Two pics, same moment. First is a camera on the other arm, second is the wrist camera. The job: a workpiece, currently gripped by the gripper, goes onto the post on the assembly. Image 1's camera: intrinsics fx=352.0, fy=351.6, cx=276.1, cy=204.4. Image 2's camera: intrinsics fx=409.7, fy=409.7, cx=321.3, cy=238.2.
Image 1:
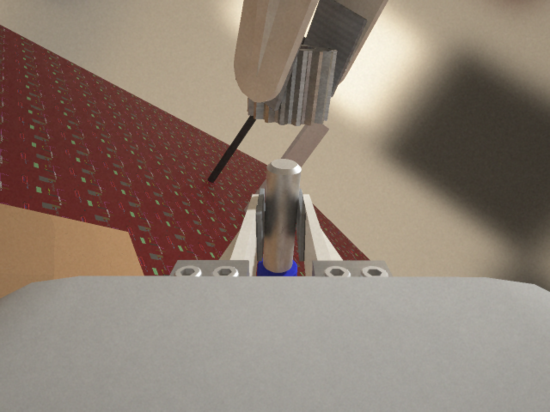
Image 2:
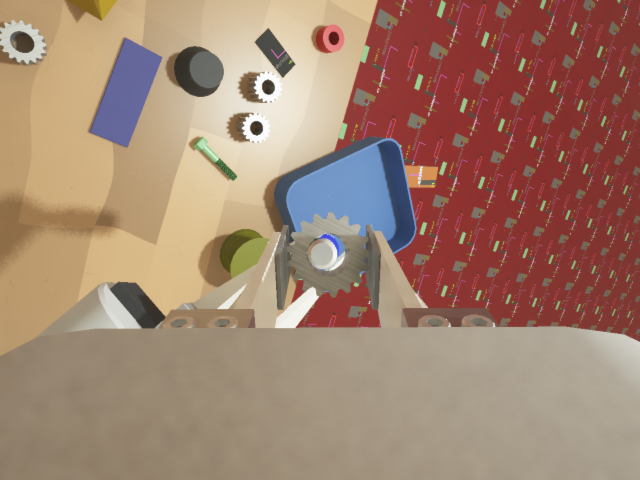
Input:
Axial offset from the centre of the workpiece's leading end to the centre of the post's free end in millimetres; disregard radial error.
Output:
18.7 mm
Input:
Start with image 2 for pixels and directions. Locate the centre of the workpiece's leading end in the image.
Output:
(326, 252)
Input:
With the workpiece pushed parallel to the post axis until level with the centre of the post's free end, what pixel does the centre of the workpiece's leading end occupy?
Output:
(326, 250)
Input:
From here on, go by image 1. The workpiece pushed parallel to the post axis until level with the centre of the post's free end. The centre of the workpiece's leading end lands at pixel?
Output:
(284, 161)
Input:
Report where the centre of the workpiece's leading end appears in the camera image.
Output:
(287, 114)
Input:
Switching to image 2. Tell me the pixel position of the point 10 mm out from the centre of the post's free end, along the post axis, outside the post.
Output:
(321, 255)
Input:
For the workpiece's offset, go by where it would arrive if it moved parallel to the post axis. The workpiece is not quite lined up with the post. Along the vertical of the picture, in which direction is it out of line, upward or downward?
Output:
Upward
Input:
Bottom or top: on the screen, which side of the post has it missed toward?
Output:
top
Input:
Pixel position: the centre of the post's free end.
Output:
(322, 254)
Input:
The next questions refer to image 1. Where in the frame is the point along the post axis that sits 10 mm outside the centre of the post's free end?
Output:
(285, 139)
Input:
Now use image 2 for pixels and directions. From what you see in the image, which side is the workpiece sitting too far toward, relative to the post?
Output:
The right
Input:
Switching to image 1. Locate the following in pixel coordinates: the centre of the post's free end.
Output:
(284, 163)
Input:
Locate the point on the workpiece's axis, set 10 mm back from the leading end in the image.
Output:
(289, 87)
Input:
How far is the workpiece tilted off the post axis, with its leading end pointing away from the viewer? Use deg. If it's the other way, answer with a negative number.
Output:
-2
